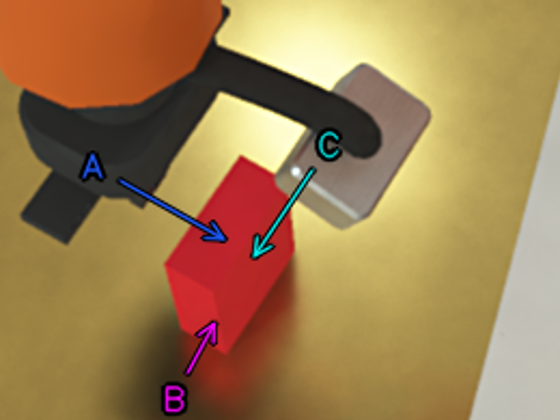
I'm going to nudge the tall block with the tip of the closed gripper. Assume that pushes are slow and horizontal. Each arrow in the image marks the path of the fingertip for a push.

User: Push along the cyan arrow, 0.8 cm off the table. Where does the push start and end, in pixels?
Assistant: From (312, 170) to (254, 255)

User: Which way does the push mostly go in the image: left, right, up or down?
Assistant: down

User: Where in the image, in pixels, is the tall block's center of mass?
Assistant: (233, 257)

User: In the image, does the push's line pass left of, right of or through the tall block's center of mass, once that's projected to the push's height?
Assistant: Through it

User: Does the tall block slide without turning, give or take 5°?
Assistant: Yes
